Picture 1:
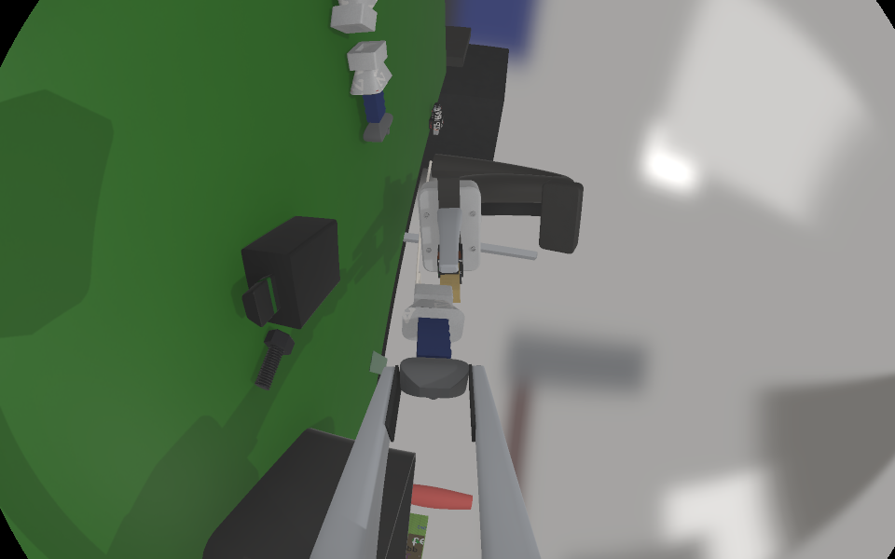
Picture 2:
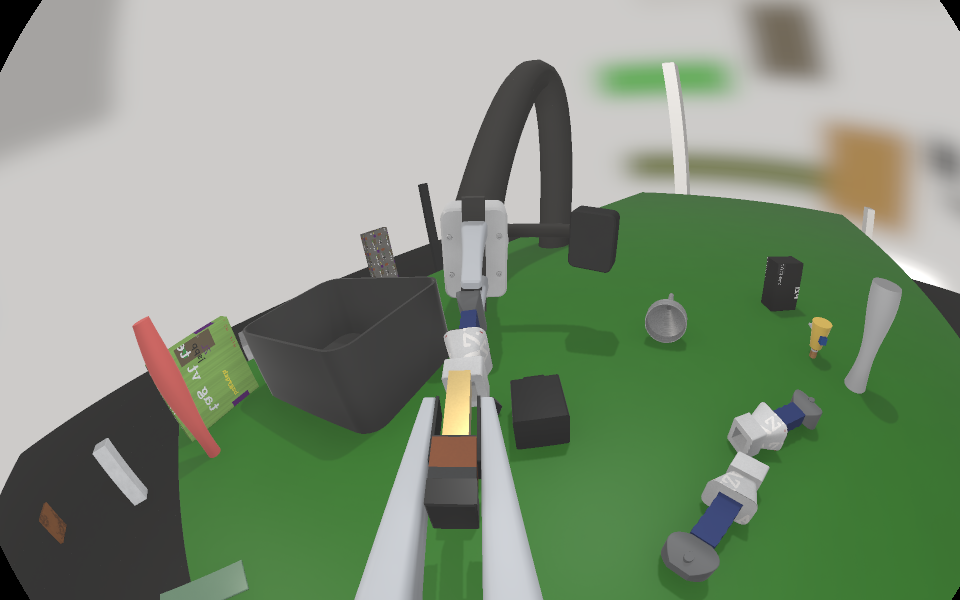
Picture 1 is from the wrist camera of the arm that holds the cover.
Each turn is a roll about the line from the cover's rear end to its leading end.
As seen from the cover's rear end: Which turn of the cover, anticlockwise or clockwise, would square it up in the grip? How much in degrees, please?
Anticlockwise, 8 deg
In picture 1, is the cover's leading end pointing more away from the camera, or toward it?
Away
